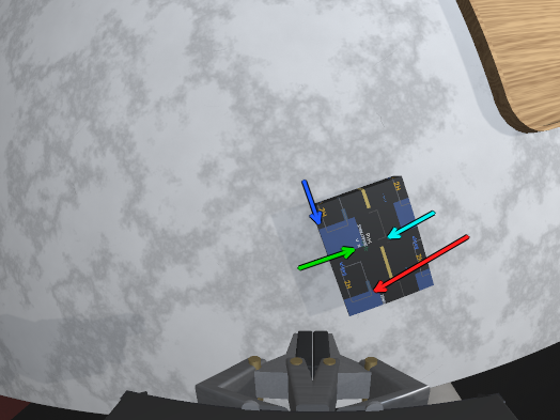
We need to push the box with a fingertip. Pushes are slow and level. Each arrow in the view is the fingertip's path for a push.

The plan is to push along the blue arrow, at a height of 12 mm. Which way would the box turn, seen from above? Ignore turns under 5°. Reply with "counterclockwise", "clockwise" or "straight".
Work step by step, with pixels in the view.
The push goes from [304, 181] to [318, 222].
In the view, it goes mostly down.
The center of mass is at [372, 244].
The push's line passes left of the center of mass.
Pushing down, left of the center of mass, turns it counterclockwise.
Answer: counterclockwise
